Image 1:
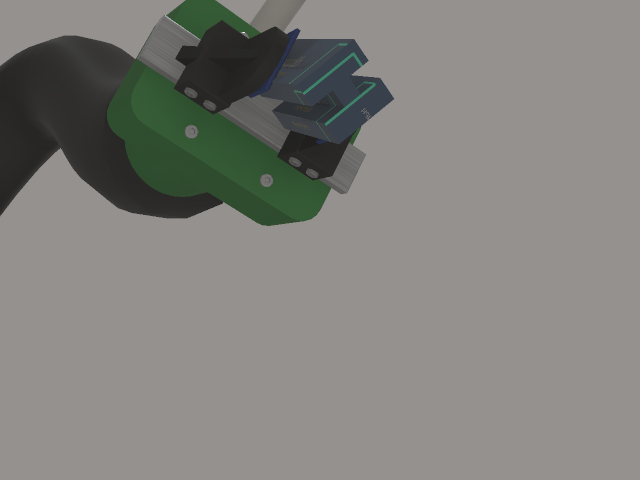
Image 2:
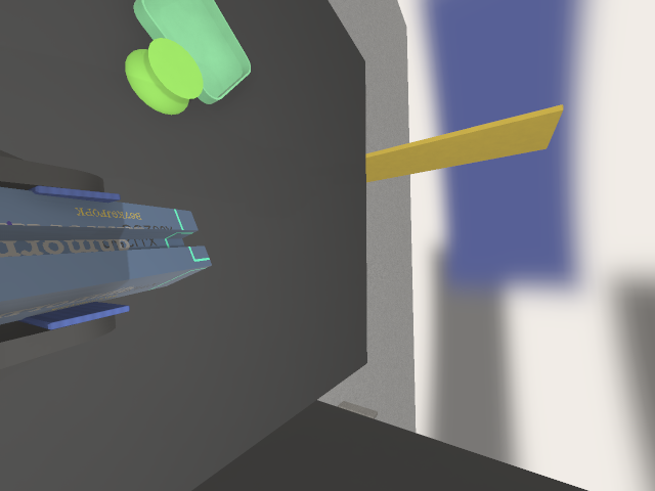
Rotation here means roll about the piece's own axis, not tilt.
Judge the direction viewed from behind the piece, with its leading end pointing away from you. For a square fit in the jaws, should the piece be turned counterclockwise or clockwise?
clockwise
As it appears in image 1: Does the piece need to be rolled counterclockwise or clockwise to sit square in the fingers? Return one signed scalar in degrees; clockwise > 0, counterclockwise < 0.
-19
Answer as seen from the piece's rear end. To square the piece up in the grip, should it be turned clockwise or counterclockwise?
clockwise
